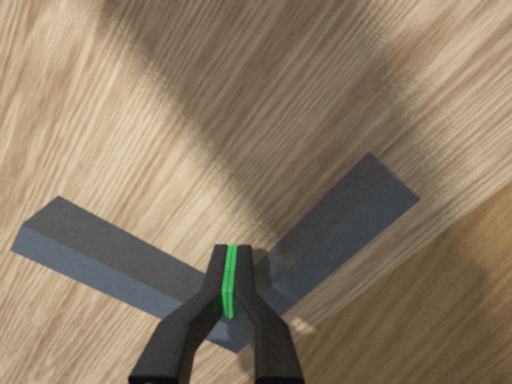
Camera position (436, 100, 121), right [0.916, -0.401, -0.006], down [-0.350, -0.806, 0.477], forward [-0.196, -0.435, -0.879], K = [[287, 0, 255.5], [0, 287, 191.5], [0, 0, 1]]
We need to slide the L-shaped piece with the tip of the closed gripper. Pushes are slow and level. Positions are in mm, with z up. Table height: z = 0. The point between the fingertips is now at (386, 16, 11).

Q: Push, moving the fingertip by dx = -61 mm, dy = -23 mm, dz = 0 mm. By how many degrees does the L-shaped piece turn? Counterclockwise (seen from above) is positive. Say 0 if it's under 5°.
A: 0

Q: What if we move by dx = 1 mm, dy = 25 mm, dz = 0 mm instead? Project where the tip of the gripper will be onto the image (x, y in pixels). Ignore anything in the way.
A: (212, 218)

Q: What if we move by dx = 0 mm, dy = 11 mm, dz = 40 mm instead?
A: (211, 310)
